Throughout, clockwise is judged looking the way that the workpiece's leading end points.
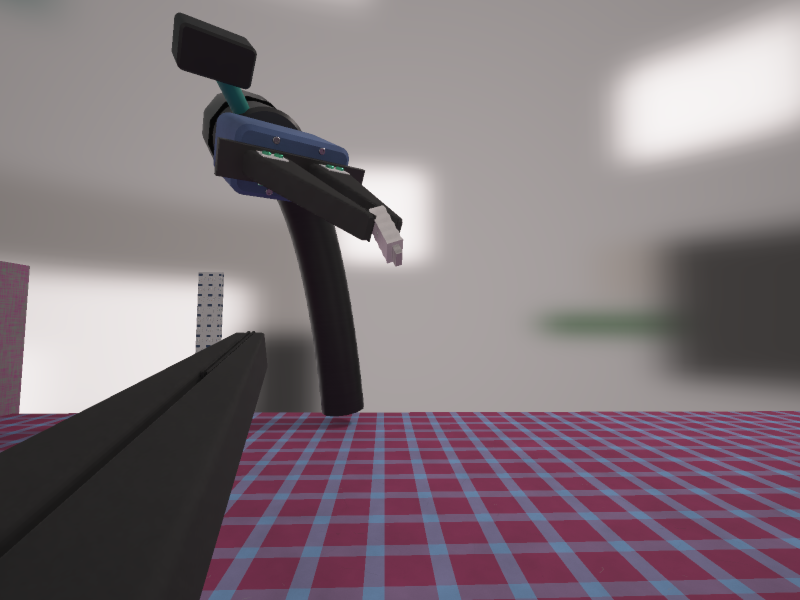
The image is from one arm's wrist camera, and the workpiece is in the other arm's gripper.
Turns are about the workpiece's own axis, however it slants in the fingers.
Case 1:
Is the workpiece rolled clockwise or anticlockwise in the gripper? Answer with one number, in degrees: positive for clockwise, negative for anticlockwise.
28

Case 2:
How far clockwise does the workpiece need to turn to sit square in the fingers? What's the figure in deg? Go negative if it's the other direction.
-28
